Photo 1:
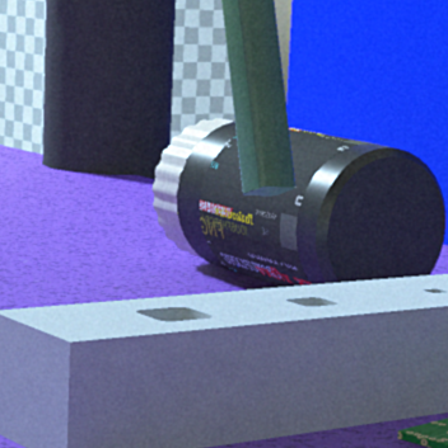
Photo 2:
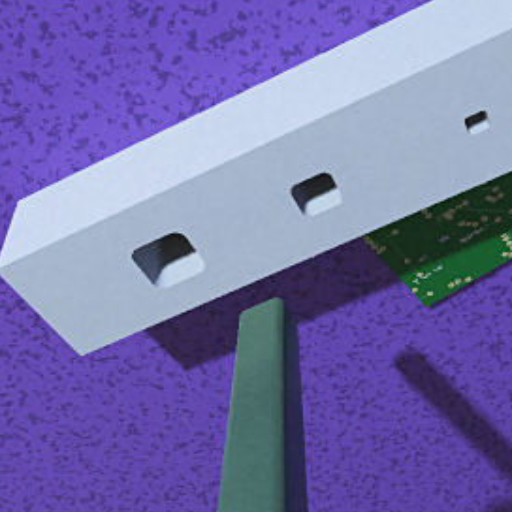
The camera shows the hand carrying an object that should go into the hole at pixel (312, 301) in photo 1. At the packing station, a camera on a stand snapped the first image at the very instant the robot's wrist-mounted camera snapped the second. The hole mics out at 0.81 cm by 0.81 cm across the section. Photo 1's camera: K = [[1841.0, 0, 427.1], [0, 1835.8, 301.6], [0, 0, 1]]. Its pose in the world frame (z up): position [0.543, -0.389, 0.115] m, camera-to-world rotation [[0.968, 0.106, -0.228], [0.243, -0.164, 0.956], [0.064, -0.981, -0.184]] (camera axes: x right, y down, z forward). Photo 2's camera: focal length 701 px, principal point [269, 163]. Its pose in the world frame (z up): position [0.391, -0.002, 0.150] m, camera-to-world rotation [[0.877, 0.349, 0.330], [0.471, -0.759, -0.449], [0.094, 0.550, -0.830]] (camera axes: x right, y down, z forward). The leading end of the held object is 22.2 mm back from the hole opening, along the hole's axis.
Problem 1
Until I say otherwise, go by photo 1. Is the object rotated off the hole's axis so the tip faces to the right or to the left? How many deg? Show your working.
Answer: Tip at [269, 191]
30 mm back along its center line: [251, 32]
If it were straight, that would be at [277, 25]
The difference has a component of 26.8 px to the left
At about 5.53 px/mm, that's 26.8 / 5.53 = 4.8 mm
Its tail end leans asin(4.8 / 30) = 9° that way, so its tip points to the right
So: 9° right

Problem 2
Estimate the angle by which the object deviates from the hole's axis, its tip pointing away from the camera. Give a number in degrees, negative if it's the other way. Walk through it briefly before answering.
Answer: If it were straight, the object would be seen about 83° from end-on
It's seen about 101° from end-on
Its tail end leans 101 - 83 = 18° further from the camera, so its tip points nearer to the camera
So: -18

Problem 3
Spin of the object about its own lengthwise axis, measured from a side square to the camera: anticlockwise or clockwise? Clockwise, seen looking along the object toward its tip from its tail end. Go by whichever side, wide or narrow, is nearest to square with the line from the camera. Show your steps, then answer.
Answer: Across its tip, its midline runs from [251, 191] to [287, 191]
Square to the camera, that would run from [248, 193] to [290, 189]
So it's rolled about 35° anticlockwise
So: Anticlockwise

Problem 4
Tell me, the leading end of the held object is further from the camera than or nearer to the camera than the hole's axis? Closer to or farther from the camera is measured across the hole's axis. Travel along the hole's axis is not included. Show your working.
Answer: Photo 1: tip at [269, 191], hole at [312, 301]
Photo 2: tip at [269, 324], hole at [316, 194]
Let g be the gap along the axis, d the offset away from photo 1's camera, and s the offset to the right in photo 1
s ≈ -9.0 mm
In photo 1 it looks 19.7 mm out along the axis: 0.98 g + 0.19 d = 19.7
In photo 2 it looks 18.3 mm out along the axis: 0.6 g - 0.73 d + 0.33 s = 18.3
Solving: g = 22.2 mm, d = -10.9 mm
So: Nearer
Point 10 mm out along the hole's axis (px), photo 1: [314, 250]
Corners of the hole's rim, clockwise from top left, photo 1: [282, 299], [316, 296], [341, 304], [307, 307]
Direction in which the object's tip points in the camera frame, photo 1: [0.12, 0.99, -0.12]
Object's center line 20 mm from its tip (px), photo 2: [267, 394]
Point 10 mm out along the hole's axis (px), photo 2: [325, 229]
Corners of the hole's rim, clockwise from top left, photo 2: [287, 188], [328, 169], [345, 201], [305, 218]
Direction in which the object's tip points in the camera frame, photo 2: [0.01, -0.24, 0.97]
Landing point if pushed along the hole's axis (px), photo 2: [258, 236]
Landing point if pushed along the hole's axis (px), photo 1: [263, 310]

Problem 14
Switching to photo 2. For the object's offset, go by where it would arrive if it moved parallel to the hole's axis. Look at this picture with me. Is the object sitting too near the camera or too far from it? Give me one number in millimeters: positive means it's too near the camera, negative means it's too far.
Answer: -7.1 mm

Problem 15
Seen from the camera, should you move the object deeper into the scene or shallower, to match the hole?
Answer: Shallower
